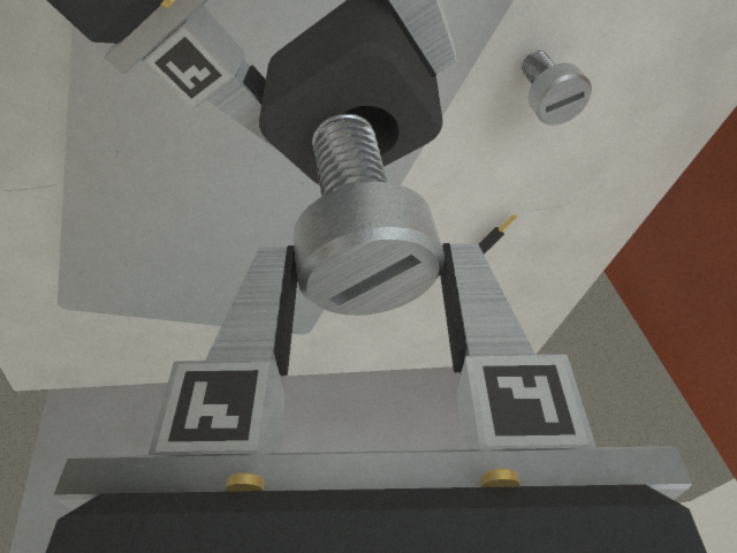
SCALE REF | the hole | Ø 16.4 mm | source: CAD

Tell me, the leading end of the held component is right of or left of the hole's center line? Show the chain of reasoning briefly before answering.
Leading end at (343, 138), hole at (366, 133)
Gap along the axis ≈ 1.6 mm
Pushed straight in, it lands at (343, 133)
Its miss has a component of 22.7 px left
Scale that way ≈ 3.99 px/mm
Offset = 22.7 / 3.99 = 5.7 mm
=> Left
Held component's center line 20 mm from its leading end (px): (356, 197)
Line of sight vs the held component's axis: 42°
